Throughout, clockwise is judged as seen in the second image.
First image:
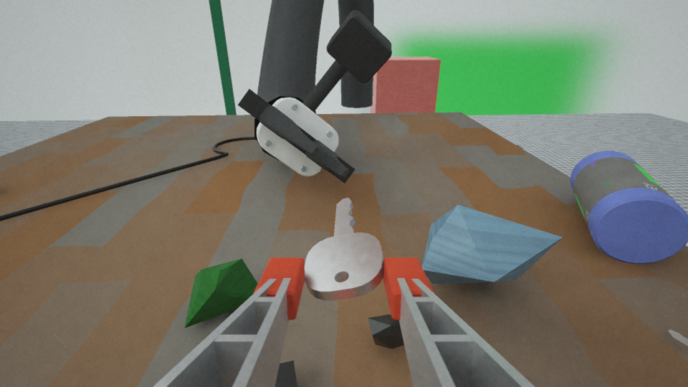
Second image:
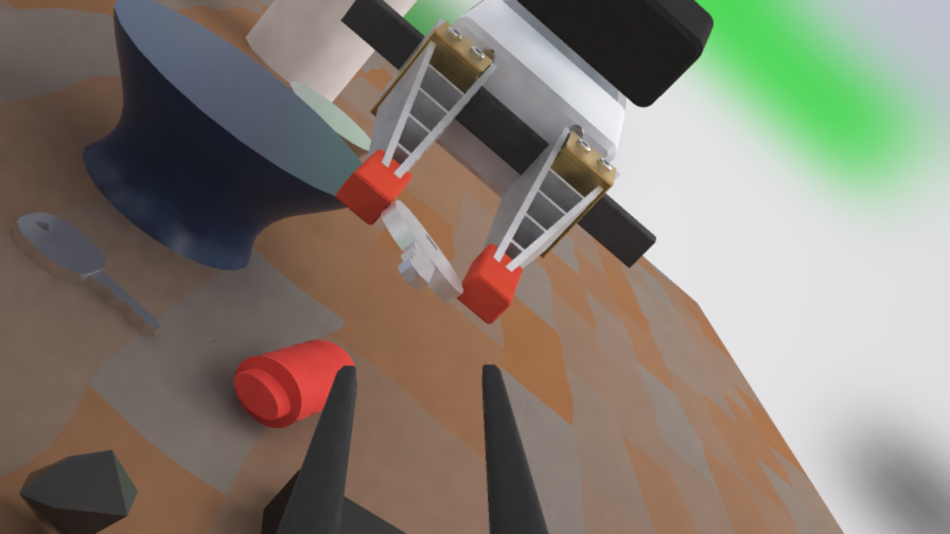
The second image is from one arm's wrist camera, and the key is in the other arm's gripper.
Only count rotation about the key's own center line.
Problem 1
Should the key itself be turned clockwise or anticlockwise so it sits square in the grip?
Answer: Anticlockwise
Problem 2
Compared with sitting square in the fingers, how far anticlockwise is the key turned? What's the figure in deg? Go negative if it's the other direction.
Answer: -14
